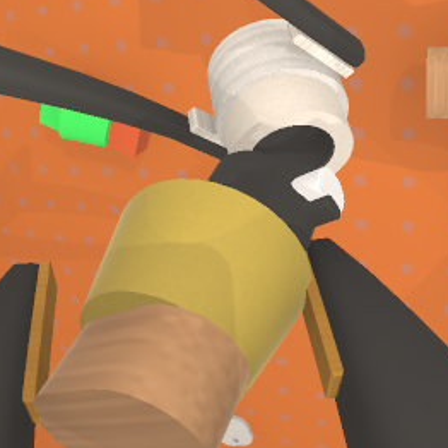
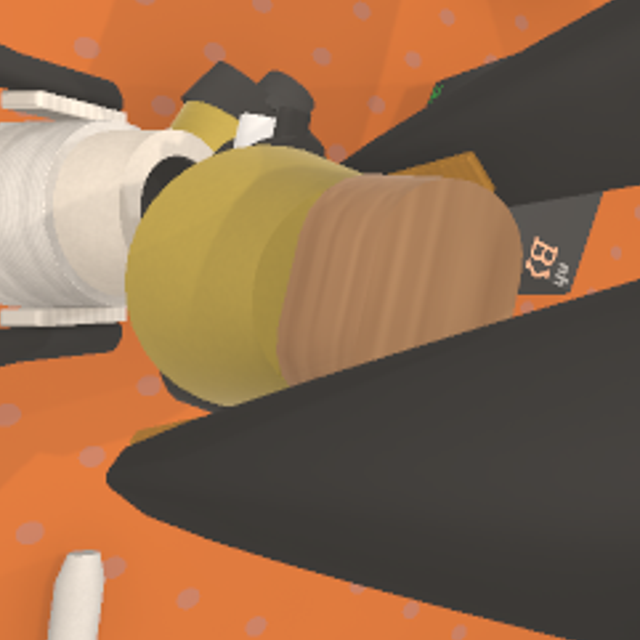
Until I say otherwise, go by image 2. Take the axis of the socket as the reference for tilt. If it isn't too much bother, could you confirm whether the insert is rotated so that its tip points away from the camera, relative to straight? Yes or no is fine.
Yes

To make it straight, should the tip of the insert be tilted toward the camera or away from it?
The tip should be tilted 31° toward the camera.

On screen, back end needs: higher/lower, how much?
Higher, 4°

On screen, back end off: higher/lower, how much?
Lower, 4°

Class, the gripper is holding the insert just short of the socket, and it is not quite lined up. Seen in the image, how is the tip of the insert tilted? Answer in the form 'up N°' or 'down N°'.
up 4°

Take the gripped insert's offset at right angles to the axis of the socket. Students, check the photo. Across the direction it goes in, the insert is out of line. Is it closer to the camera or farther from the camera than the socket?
Closer

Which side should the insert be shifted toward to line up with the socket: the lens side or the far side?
the far side

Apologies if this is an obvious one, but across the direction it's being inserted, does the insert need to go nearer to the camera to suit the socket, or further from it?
further

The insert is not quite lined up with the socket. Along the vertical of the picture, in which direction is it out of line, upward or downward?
Downward
